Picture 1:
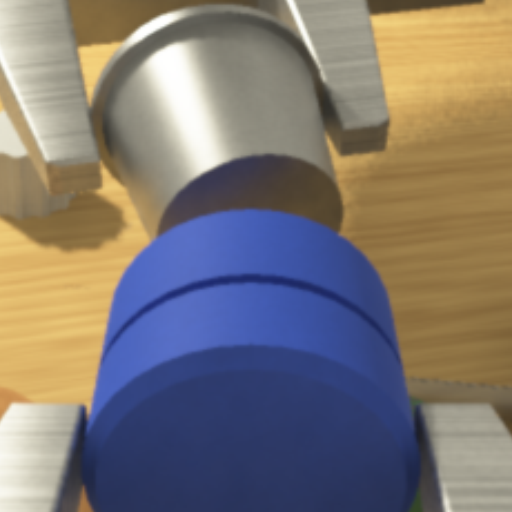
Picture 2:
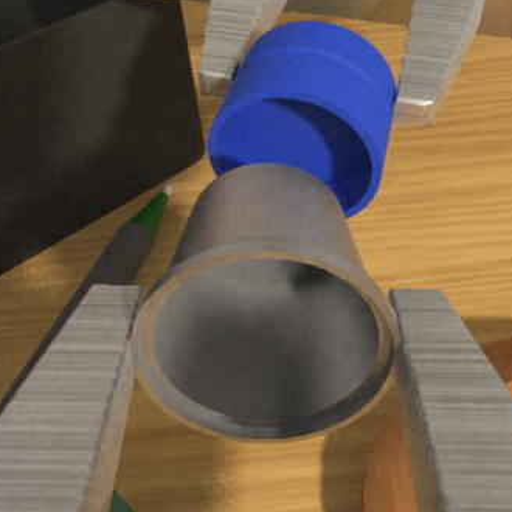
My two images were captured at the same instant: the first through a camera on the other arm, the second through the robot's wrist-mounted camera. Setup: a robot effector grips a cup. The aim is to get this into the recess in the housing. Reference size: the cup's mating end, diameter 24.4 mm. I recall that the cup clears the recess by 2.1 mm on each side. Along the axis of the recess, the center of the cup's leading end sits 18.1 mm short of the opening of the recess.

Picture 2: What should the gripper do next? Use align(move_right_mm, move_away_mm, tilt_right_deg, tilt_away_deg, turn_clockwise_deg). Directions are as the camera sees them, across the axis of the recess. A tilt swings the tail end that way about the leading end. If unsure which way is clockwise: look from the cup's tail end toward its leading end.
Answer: align(0.5, 1.8, -11, 13, 0)
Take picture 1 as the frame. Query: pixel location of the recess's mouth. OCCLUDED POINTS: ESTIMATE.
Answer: [250, 330]
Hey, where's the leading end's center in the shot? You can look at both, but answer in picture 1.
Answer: [251, 231]
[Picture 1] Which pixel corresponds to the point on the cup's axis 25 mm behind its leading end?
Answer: [210, 117]
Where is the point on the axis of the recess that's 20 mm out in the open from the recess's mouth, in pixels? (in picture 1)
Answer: [250, 235]
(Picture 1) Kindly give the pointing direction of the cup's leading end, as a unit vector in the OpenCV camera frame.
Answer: [0.23, 0.66, -0.72]
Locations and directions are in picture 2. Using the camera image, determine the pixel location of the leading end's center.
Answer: [267, 228]
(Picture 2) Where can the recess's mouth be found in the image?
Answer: [292, 163]
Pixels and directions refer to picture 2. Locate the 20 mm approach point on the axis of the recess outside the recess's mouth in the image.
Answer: [264, 245]
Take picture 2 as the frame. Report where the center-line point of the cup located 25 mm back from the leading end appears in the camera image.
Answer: [265, 345]
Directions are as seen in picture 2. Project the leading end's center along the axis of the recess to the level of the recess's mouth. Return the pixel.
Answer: [292, 155]
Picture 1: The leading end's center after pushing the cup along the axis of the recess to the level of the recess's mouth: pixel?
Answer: [251, 317]
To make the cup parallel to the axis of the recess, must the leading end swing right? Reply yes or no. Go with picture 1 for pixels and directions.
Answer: no
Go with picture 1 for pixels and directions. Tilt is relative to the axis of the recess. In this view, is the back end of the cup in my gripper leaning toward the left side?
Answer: Yes
